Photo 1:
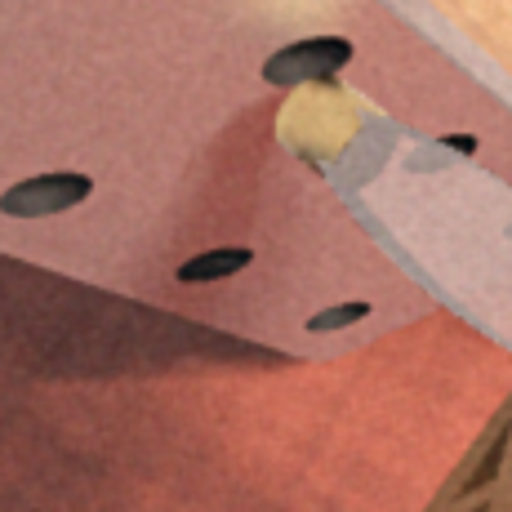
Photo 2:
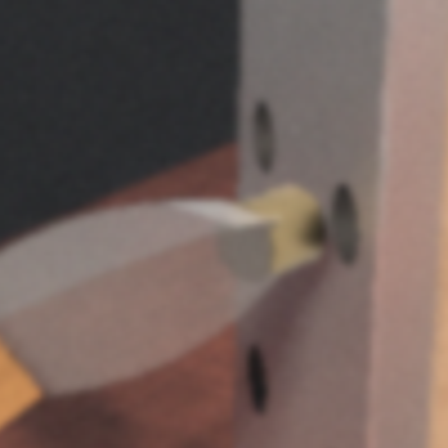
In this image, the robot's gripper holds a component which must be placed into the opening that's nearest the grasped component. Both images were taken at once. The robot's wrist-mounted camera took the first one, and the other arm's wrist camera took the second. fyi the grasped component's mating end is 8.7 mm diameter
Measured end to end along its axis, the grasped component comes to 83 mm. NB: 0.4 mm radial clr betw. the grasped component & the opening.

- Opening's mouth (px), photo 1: [308, 61]
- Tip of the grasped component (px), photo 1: [308, 109]
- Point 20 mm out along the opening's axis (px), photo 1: [367, 241]
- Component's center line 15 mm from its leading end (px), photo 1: [415, 193]
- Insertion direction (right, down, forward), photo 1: [-0.35, -0.85, 0.40]
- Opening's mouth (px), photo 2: [345, 224]
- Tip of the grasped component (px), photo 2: [298, 223]
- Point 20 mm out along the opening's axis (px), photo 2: [161, 244]
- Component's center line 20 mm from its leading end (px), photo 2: [160, 275]
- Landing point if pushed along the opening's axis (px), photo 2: [340, 219]
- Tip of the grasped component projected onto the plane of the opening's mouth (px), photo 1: [294, 68]
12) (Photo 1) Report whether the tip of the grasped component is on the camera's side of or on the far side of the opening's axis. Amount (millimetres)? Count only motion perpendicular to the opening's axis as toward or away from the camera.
0.4 mm to the far side
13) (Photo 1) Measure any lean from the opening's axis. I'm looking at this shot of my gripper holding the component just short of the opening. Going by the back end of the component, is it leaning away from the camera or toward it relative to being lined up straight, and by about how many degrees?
Toward the camera, 11°
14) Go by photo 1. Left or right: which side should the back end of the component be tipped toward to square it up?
Left
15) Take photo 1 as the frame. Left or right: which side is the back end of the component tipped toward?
Right
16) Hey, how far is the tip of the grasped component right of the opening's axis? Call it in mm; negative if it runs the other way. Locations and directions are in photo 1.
-1.5
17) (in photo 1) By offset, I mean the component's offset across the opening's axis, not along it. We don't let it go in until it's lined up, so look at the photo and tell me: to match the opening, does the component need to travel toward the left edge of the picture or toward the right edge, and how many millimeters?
Toward the right edge, 1.5 mm
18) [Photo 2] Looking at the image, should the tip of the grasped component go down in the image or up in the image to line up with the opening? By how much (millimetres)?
0.7 mm down
